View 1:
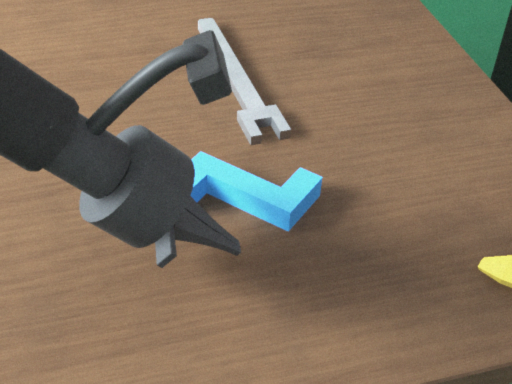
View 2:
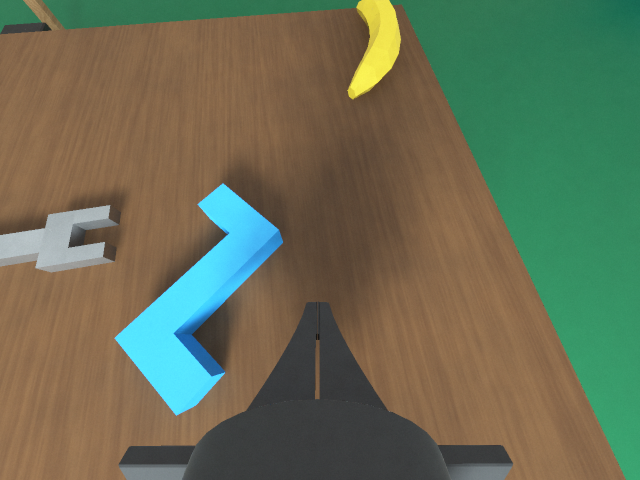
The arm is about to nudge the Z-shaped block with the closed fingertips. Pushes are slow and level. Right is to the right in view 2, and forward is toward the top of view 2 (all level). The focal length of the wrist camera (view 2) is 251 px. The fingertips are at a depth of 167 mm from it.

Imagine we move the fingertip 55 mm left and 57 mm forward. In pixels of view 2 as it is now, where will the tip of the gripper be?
[244, 226]

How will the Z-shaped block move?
It slides, and turns counterclockwise by about 25° (seen from above).
